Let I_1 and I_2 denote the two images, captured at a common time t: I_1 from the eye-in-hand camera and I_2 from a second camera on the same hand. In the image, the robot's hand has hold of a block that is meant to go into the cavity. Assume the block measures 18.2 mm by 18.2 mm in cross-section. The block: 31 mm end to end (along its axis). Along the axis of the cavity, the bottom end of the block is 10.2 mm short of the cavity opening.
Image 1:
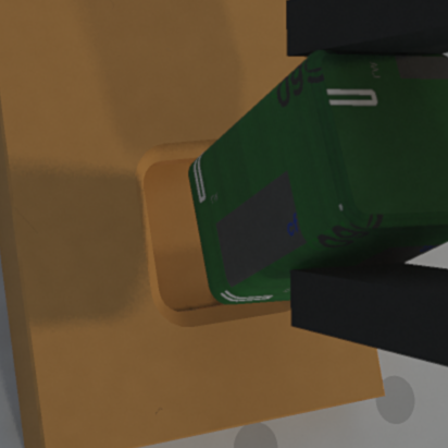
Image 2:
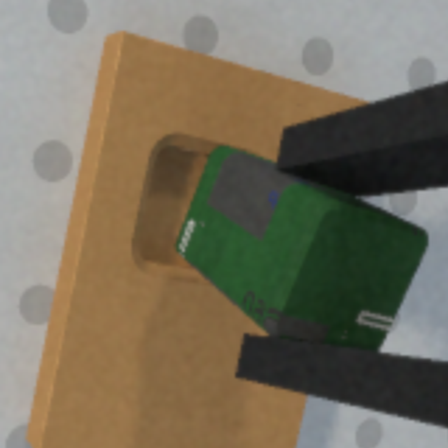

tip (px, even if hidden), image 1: (262, 230)
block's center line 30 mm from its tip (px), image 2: (349, 283)
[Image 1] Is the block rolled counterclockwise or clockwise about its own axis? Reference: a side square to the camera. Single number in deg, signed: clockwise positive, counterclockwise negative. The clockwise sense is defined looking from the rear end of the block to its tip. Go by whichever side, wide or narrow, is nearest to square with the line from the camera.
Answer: 26.8
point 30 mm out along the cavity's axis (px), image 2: (308, 234)
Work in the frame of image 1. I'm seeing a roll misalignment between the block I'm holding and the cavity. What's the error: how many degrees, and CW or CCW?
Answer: 4.2° CW
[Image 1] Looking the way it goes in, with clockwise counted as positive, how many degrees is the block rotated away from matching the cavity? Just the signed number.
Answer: +4.2
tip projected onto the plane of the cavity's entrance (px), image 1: (222, 238)
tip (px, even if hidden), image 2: (239, 211)
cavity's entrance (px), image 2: (204, 213)
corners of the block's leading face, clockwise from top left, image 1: (190, 169), (305, 166), (333, 290), (214, 299)
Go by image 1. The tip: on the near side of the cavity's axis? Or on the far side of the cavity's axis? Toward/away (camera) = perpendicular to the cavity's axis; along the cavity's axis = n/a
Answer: near side
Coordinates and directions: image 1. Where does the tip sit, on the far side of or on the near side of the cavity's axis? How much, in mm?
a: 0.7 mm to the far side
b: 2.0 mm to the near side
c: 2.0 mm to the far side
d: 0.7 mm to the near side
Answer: d
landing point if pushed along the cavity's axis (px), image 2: (209, 206)
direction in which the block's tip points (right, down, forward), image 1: [-0.32, 0.38, 0.87]
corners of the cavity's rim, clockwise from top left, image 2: (163, 141), (267, 166), (242, 279), (139, 261)
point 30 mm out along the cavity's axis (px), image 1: (360, 197)
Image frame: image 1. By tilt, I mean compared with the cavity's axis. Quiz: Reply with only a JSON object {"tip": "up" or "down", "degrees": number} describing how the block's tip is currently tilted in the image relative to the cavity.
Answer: {"tip": "down", "degrees": 11.8}
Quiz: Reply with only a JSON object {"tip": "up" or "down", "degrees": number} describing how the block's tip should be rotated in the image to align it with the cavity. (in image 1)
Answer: {"tip": "up", "degrees": 11.8}
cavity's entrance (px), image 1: (225, 228)
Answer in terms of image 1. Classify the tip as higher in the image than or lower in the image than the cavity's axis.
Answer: lower
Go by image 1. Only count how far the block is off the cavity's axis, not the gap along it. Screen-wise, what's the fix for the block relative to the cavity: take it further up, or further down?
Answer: Take it further up on the screen.
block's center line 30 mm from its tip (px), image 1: (405, 134)
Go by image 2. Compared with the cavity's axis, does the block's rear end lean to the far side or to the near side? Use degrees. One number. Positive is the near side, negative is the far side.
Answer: 0.1
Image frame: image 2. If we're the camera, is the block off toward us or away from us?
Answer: away from us
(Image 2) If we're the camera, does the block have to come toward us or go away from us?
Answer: toward us
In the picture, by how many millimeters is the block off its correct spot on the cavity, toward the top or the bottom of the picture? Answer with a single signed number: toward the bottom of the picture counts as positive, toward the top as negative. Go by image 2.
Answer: -1.3 mm
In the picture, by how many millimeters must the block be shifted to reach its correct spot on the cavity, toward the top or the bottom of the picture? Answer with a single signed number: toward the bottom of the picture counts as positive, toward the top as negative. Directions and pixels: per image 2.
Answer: +1.3 mm
